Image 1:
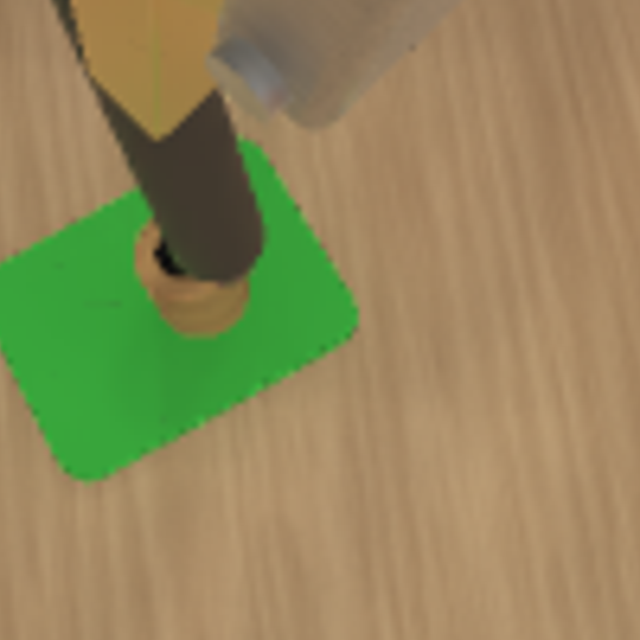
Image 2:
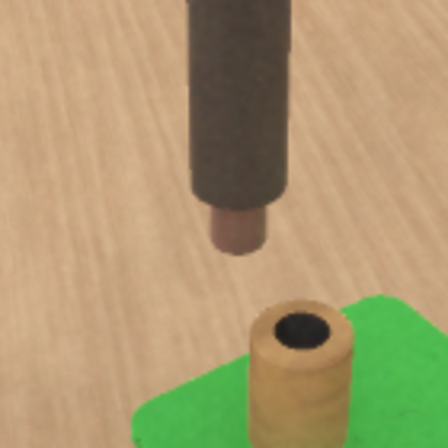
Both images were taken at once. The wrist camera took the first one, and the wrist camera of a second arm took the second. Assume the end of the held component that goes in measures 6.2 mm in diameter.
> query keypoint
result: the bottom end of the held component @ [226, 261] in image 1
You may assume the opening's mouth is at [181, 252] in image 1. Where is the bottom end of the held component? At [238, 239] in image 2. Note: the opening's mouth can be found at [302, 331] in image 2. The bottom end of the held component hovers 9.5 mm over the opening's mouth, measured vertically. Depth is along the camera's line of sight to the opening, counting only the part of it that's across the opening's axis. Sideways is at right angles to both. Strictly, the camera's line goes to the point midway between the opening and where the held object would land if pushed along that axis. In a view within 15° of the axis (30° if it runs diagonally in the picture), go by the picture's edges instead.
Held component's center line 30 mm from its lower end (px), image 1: [182, 149]
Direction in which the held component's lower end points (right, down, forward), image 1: [0.12, 0.49, 0.86]
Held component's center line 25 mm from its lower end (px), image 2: [239, 39]
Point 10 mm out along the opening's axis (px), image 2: [305, 258]
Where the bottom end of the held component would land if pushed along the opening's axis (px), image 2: [237, 307]
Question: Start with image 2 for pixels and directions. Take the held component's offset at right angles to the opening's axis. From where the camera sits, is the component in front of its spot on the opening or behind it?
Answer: behind
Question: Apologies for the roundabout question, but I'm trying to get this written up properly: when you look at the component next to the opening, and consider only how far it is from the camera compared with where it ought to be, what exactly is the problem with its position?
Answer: It's too far from the camera
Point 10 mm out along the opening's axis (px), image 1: [166, 221]
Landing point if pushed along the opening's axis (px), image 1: [239, 289]
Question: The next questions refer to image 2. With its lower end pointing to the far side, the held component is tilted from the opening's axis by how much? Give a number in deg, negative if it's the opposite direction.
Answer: 1
